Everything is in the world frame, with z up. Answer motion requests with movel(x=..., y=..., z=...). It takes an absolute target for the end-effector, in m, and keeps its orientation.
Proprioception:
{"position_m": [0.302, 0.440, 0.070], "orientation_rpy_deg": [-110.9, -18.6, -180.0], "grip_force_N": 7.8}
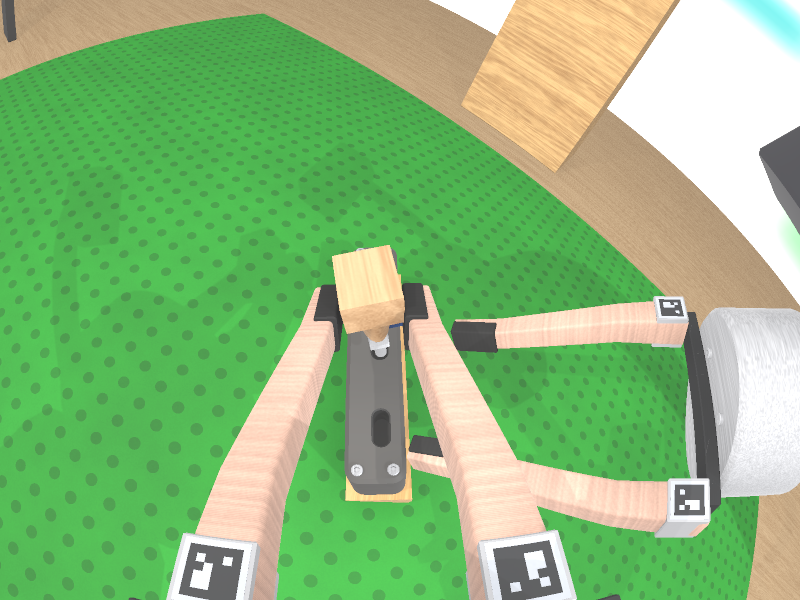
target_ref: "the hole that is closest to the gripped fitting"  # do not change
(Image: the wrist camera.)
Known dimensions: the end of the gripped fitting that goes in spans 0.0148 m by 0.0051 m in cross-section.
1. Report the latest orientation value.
[-110.9, -18.6, -180.0]
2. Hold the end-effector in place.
movel(x=0.302, y=0.440, z=0.070)
